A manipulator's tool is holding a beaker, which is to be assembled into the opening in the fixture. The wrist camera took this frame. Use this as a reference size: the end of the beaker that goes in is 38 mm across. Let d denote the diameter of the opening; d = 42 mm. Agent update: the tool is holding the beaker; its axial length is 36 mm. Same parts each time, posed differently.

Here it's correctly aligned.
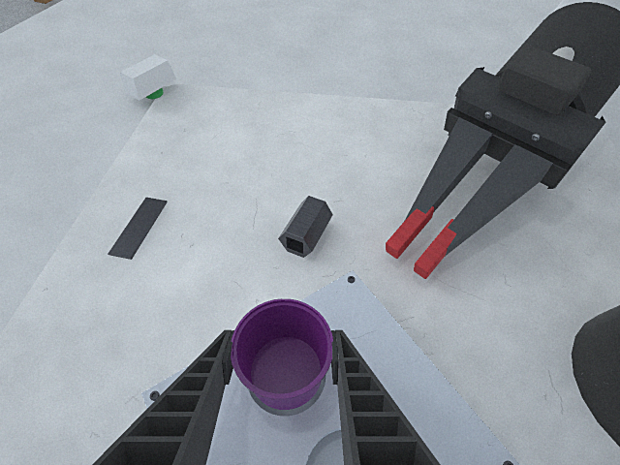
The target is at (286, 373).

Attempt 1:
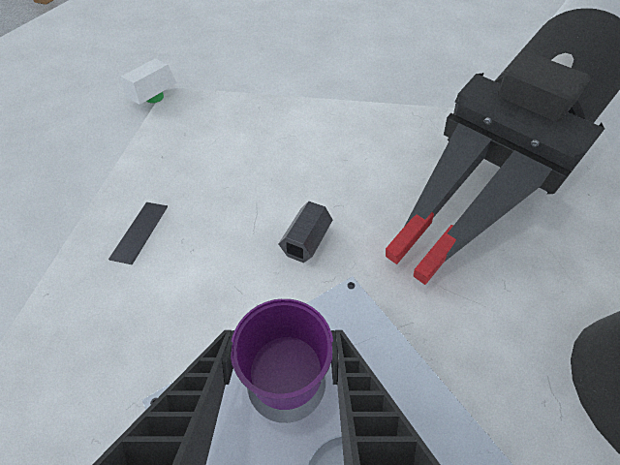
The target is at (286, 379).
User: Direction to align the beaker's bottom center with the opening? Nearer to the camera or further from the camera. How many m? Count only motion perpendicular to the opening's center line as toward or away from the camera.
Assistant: 0.003 m nearer
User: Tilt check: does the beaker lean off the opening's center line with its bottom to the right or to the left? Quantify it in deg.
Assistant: 0°
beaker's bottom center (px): (285, 370)

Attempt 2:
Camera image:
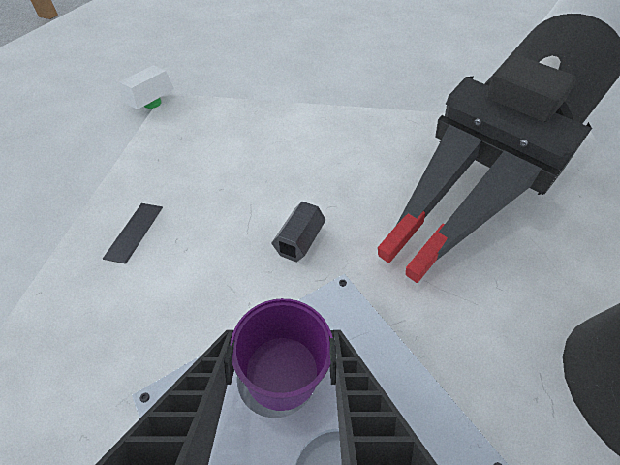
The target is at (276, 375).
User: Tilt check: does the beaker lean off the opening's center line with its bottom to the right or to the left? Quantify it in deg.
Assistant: 3° left
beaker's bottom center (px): (282, 371)

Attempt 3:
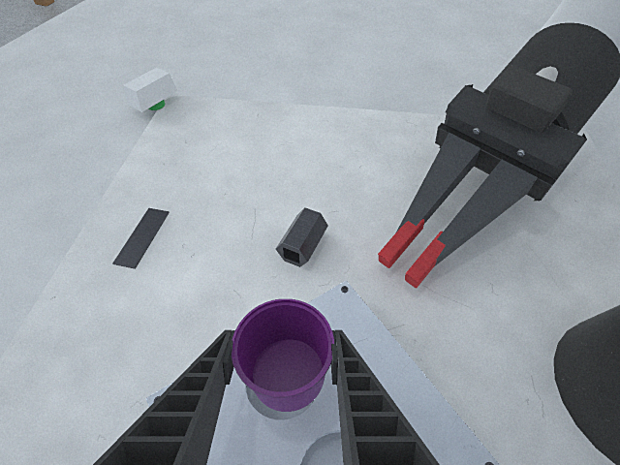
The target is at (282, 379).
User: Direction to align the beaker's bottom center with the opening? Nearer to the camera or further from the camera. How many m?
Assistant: 0.003 m further
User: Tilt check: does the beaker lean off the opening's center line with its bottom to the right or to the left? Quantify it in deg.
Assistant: 1° right
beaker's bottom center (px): (288, 372)

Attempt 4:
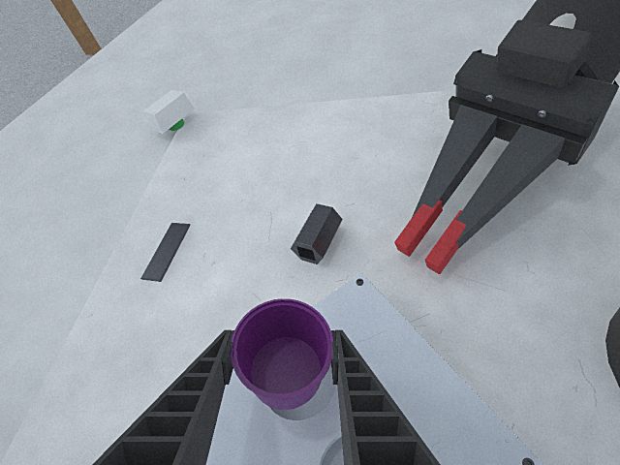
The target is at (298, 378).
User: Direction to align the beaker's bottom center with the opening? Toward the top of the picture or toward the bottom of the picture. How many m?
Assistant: 0.000 m
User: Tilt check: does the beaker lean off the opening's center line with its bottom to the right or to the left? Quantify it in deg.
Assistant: 10° left
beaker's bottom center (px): (285, 370)

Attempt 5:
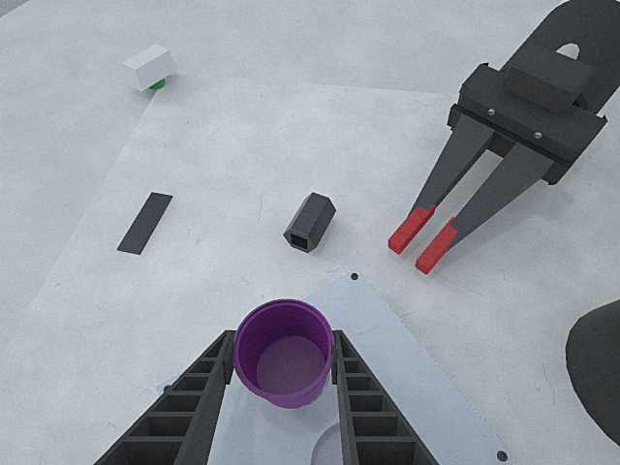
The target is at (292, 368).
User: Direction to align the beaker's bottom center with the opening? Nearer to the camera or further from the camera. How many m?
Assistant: 0.004 m further
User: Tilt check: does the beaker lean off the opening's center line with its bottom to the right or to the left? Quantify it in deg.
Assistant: 3° right
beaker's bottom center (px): (291, 369)

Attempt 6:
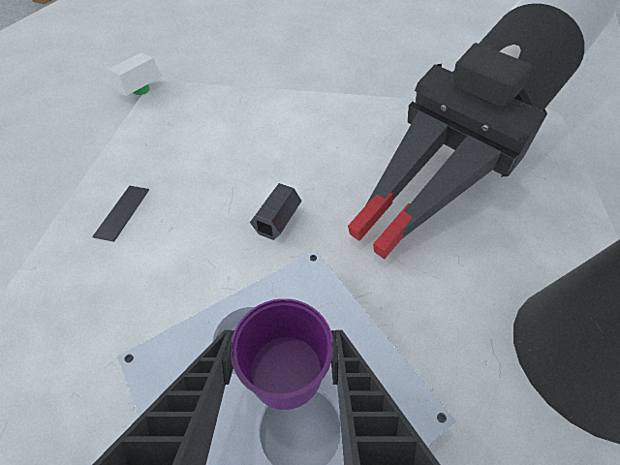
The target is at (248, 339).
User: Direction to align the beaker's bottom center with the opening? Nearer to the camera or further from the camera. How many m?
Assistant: 0.029 m further
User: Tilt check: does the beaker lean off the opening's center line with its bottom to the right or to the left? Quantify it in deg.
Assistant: 0°
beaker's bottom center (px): (285, 370)
